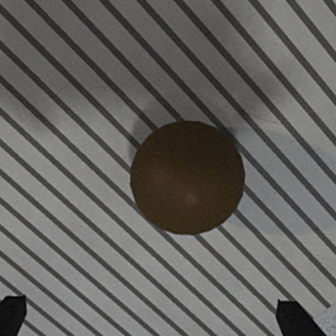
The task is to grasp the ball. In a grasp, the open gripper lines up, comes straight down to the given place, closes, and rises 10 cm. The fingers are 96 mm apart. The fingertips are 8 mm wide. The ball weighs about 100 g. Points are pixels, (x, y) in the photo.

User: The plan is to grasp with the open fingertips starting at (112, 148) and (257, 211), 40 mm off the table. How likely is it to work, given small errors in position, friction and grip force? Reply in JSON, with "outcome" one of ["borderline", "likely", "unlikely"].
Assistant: {"outcome": "likely"}
